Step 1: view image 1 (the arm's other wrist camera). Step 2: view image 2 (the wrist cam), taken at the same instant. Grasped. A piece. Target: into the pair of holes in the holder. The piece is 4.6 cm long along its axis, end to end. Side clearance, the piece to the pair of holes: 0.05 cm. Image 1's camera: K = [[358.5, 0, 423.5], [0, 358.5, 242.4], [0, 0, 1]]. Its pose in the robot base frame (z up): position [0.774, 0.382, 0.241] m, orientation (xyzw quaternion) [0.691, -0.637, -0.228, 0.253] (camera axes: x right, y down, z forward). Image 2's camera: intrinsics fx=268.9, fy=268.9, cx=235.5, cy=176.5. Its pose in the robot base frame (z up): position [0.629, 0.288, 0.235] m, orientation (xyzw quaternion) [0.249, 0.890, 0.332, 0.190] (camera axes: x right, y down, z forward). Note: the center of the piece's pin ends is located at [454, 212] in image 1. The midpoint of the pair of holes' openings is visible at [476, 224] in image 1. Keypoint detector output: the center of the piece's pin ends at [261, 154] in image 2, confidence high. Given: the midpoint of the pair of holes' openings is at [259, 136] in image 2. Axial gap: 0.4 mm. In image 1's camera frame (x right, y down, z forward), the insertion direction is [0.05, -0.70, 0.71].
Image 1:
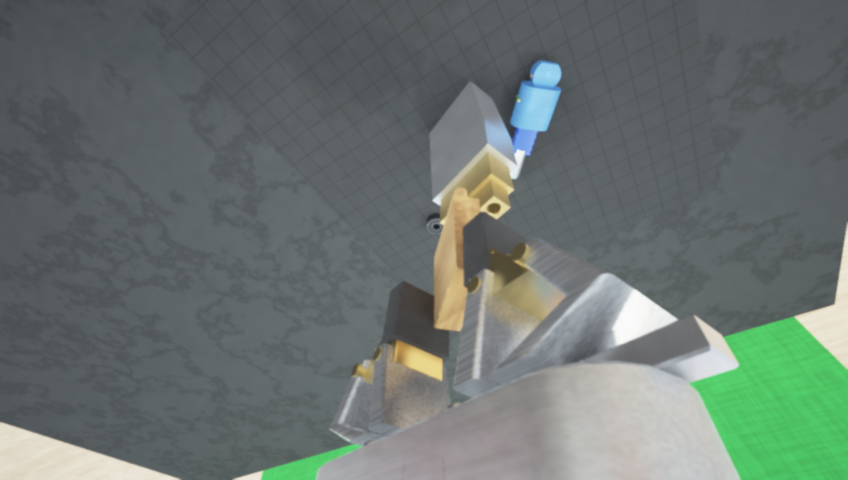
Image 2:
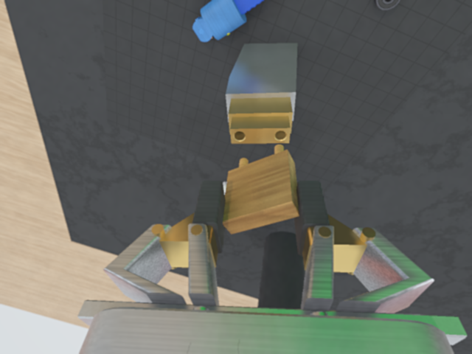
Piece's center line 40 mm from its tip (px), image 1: [457, 287]
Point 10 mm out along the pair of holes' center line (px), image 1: [477, 240]
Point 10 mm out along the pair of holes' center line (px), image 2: [259, 147]
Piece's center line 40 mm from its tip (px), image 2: [259, 208]
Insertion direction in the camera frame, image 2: [0.07, -0.69, 0.72]
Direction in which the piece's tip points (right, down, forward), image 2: [0.09, -0.67, 0.73]
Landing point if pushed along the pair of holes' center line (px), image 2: [261, 153]
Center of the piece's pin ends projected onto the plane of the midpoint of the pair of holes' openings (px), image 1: [454, 211]
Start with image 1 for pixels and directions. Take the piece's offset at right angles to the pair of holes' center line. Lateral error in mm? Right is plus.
-9.2 mm
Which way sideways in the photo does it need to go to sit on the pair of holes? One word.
right
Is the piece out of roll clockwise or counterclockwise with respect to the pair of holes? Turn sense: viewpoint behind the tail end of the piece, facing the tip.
Counterclockwise
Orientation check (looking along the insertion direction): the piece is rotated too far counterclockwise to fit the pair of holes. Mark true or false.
True
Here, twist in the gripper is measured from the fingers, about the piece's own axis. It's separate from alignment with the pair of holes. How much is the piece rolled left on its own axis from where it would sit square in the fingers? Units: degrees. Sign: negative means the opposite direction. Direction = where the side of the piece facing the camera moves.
26
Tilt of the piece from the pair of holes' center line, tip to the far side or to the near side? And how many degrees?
0 degrees
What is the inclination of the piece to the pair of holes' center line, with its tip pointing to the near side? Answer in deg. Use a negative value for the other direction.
0
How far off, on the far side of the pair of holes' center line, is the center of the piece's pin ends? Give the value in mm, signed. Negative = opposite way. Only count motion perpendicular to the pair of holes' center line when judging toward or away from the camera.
-7.7
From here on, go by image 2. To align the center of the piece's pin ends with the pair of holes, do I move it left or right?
Left
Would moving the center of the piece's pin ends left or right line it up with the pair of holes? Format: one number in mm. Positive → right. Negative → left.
-0.8
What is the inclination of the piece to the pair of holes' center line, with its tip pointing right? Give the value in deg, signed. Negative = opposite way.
1
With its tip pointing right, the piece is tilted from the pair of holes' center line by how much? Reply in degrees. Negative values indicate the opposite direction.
1
